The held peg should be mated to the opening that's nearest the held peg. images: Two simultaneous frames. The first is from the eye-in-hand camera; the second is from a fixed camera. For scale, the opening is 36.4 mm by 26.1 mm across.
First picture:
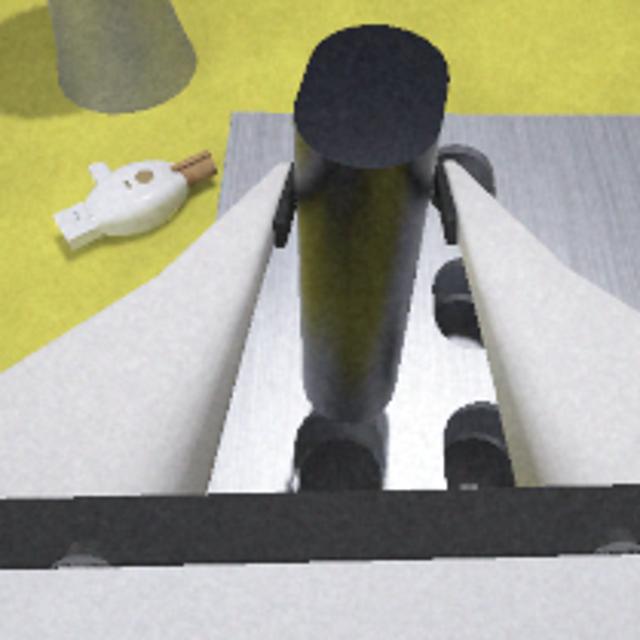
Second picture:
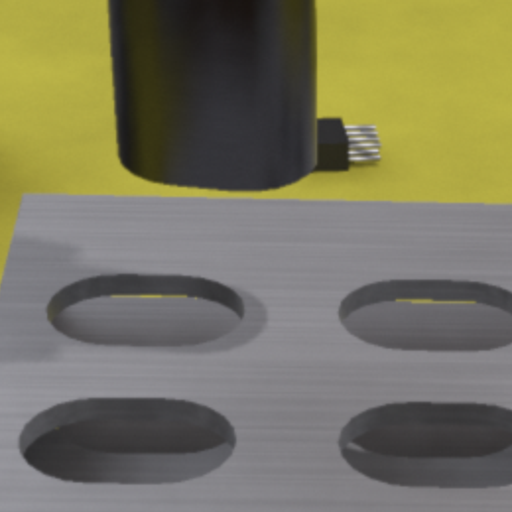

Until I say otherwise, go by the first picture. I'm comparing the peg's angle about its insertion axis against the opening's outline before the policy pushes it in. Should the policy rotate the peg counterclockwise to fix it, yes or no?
Yes.
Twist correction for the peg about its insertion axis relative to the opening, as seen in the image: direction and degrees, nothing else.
counterclockwise 10°
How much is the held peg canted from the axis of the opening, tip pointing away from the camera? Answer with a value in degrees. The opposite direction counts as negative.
1
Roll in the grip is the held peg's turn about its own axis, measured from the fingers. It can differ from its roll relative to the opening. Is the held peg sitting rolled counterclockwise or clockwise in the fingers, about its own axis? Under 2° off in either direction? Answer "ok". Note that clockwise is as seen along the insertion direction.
clockwise
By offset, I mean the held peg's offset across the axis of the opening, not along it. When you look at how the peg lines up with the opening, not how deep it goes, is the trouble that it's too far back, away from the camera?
Yes
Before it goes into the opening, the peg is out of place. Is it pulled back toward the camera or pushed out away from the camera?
Pushed out
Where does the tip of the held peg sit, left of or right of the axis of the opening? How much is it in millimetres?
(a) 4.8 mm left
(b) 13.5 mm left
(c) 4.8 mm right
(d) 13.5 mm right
c
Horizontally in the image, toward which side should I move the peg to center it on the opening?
The left.
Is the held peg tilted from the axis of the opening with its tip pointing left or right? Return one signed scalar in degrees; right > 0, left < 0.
-2
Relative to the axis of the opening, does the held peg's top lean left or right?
right
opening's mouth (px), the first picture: [338, 461]
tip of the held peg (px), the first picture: [353, 360]
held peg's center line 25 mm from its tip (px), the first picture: [357, 312]
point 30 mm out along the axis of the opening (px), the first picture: [336, 417]
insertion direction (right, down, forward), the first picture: [-0.03, 0.63, 0.77]
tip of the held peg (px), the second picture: [217, 154]
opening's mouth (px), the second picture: [146, 309]
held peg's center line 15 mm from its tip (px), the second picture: [215, 76]
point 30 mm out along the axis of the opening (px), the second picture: [140, 162]
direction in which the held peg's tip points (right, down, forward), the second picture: [-0.04, 0.79, 0.61]
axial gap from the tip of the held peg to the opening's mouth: 34.0 mm
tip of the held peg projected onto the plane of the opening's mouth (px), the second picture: [220, 322]
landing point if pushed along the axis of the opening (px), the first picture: [353, 415]
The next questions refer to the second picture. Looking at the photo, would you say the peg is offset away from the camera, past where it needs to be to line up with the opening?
No
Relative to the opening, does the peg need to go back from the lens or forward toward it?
Back from the lens, 5.3 mm.
